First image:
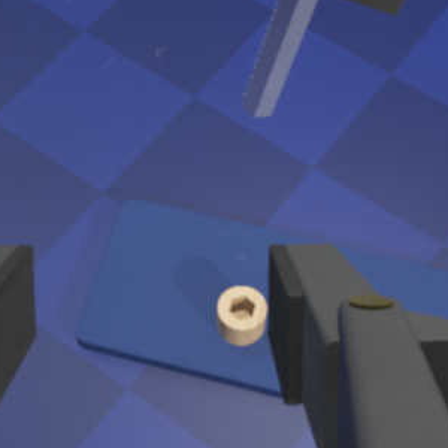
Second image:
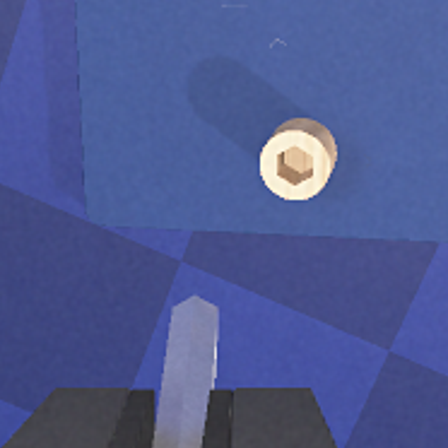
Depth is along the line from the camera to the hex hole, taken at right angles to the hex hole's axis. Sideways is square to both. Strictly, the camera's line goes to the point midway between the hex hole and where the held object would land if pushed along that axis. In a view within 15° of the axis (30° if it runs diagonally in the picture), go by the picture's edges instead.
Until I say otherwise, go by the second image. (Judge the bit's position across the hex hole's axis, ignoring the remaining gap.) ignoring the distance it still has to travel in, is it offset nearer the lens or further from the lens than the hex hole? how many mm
nearer the lens, 1 mm

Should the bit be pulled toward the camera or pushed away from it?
pushed

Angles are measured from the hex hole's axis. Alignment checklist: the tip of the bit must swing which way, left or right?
right

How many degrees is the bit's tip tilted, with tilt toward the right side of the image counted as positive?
-8°

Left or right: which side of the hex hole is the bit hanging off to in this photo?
left

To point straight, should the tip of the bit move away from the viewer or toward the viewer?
toward

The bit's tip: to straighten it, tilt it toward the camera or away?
Toward, by 6°.
